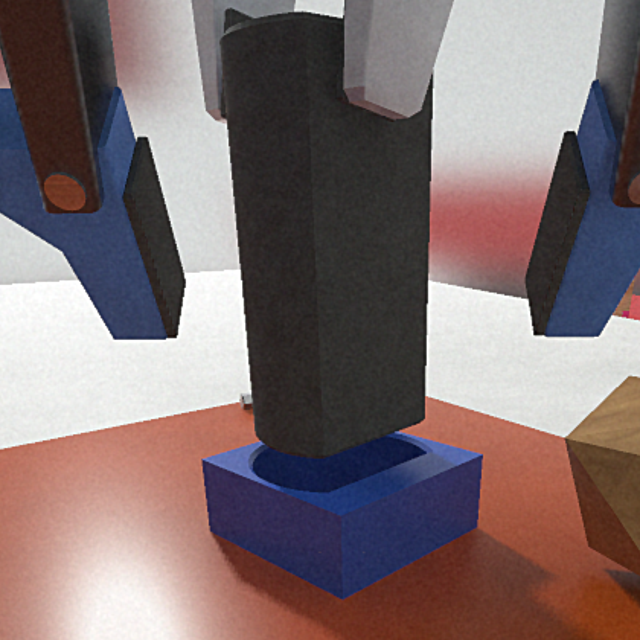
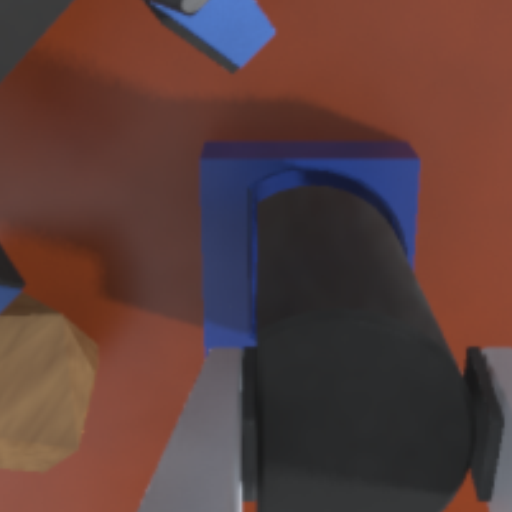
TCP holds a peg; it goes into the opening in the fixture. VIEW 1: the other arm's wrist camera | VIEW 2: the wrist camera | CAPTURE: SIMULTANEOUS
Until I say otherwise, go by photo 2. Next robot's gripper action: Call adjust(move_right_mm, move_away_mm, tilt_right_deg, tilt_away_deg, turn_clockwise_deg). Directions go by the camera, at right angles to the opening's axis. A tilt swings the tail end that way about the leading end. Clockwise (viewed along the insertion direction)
adjust(-0.3, -0.6, 0, 1, 0)
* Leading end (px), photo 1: [341, 430]
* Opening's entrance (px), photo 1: [341, 456]
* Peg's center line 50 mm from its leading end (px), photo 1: [334, 200]
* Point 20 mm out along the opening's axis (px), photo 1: [340, 375]
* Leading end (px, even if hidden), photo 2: [310, 275]
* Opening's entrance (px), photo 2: [308, 264]
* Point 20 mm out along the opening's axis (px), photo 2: [311, 294]
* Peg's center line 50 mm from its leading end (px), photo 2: [324, 365]
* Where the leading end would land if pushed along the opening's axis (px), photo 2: [309, 266]
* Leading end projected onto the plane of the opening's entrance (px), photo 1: [342, 455]
